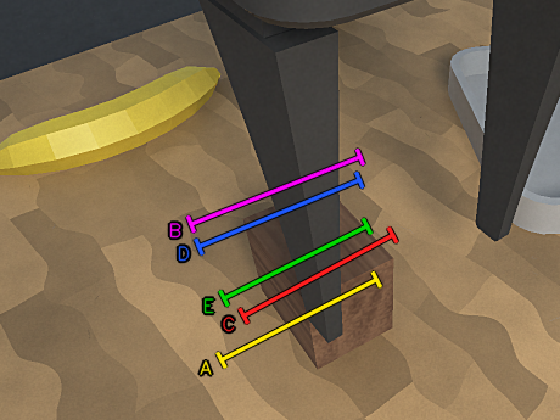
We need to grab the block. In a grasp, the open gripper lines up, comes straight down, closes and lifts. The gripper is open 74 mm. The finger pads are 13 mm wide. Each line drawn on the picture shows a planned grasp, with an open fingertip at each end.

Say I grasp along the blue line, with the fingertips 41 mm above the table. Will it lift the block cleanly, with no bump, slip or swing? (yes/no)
yes
